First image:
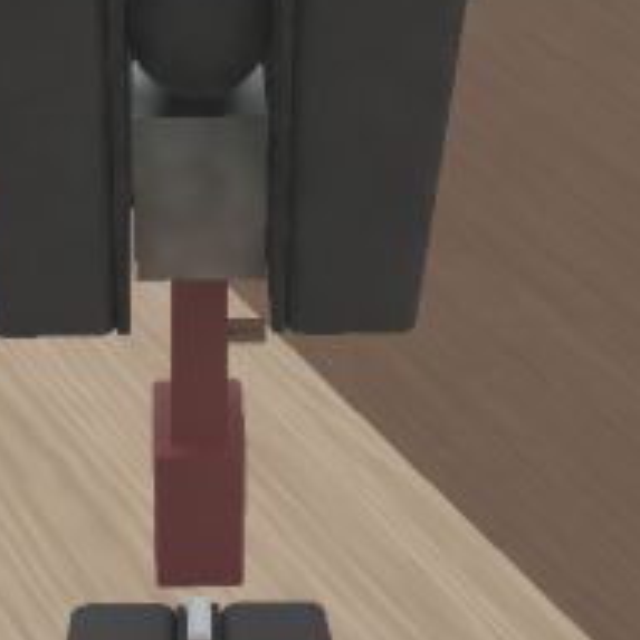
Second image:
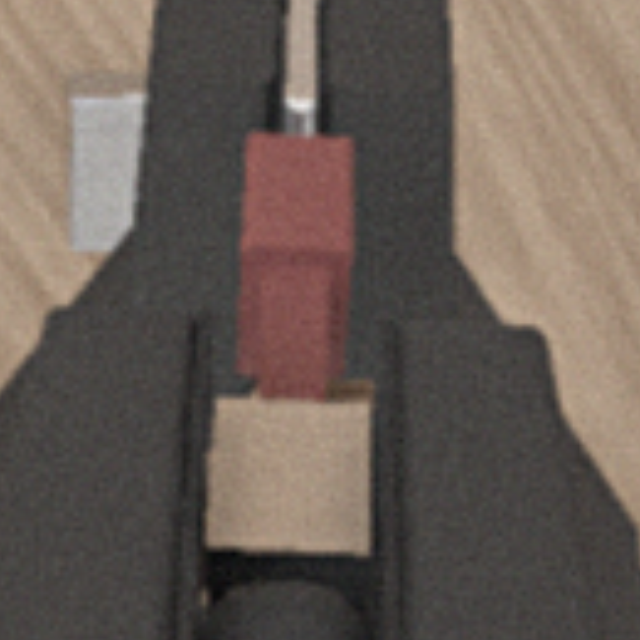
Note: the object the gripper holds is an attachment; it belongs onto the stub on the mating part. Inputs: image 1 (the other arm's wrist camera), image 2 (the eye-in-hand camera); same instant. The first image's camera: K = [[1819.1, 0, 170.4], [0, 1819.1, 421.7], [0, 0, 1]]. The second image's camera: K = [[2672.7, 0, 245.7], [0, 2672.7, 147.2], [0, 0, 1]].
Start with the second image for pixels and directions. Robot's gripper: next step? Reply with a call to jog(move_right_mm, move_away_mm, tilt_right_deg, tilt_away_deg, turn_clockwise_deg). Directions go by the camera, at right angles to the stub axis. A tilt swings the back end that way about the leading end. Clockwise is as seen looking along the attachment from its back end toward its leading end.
jog(0.0, 0.0, 0, 0, 0)

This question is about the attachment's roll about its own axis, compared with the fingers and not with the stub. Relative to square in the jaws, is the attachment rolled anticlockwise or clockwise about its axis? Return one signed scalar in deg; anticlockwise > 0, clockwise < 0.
0.0
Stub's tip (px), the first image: (198, 614)
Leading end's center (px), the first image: (198, 547)
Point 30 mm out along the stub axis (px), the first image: (198, 284)
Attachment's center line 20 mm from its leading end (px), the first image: (198, 325)
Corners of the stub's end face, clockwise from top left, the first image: (192, 596), (204, 596), (205, 633), (193, 633)
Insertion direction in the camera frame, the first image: [0.01, 0.83, 0.56]
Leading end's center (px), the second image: (296, 196)
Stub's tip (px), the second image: (298, 137)
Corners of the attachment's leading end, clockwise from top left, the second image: (248, 130), (351, 135), (343, 260), (243, 256)
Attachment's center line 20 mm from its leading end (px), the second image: (291, 398)
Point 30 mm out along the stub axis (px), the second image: (289, 435)
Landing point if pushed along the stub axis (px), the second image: (298, 137)
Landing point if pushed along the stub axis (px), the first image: (198, 614)
